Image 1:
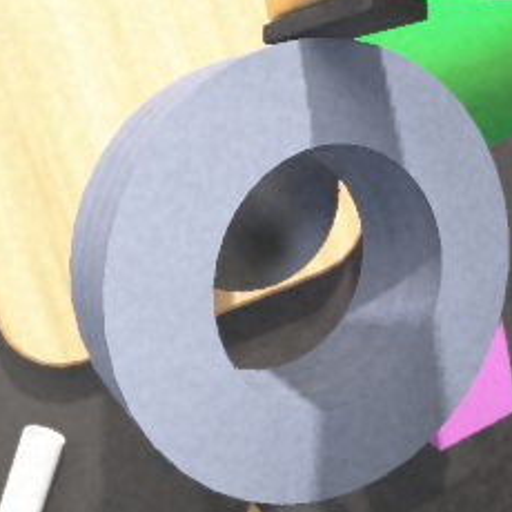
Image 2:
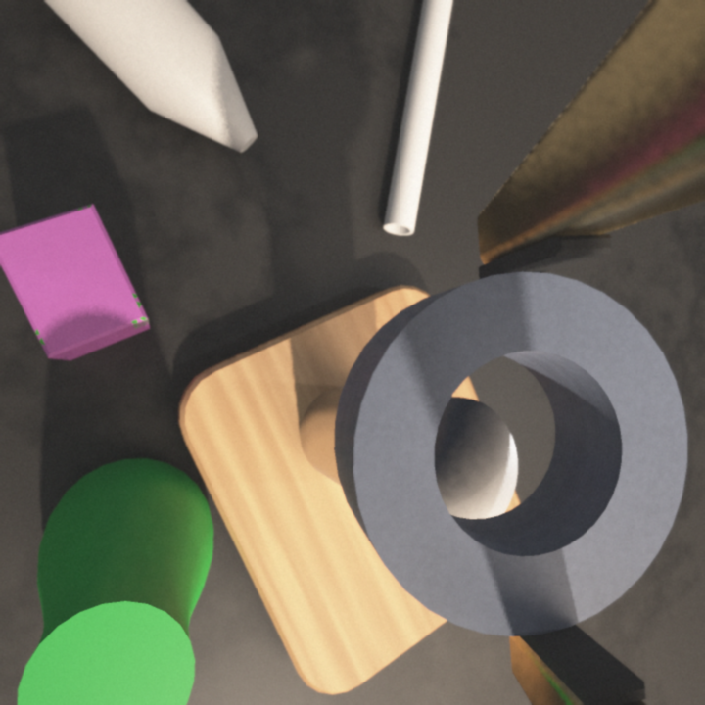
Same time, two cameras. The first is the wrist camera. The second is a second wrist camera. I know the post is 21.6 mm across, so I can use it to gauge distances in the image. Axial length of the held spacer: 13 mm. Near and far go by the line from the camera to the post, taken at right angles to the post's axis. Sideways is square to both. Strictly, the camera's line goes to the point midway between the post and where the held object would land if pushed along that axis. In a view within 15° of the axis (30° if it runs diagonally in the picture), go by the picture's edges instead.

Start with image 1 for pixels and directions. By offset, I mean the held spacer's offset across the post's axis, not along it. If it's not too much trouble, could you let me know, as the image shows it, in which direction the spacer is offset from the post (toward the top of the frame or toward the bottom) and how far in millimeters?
Toward the bottom of the frame, 6 mm
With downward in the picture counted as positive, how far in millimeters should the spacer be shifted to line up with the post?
-6 mm
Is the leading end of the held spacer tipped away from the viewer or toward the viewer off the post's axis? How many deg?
toward, 9°
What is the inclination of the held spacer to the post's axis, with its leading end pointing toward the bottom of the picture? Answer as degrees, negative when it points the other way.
4
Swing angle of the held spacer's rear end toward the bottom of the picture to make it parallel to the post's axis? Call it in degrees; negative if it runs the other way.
4
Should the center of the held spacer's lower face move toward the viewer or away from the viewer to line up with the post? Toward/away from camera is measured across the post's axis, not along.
toward
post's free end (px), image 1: (246, 191)
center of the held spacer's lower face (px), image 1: (268, 259)
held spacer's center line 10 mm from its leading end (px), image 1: (319, 275)
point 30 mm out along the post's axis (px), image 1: (359, 218)
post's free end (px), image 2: (457, 470)
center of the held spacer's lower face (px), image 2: (479, 435)
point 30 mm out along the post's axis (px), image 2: (633, 530)
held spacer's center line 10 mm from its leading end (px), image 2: (517, 448)
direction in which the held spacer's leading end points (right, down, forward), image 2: [-0.19, 0.01, 0.98]
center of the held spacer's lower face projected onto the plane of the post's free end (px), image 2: (450, 429)
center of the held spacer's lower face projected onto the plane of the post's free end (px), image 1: (248, 249)
